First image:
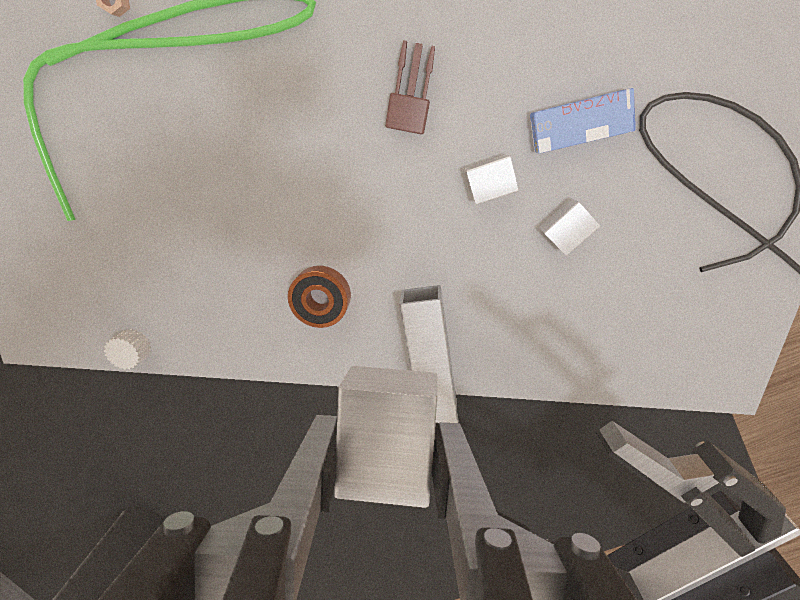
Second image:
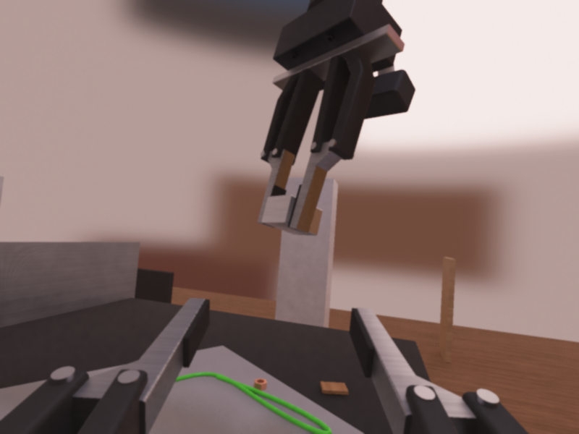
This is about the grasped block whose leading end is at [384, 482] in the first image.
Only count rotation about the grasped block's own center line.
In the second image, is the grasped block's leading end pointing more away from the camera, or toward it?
Toward

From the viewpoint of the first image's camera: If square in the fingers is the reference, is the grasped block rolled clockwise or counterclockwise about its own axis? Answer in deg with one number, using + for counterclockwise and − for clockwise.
-4.9

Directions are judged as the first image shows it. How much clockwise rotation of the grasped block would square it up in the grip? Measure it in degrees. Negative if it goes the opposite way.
-4.9

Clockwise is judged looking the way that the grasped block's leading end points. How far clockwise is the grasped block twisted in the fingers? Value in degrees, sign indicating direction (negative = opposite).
4.9
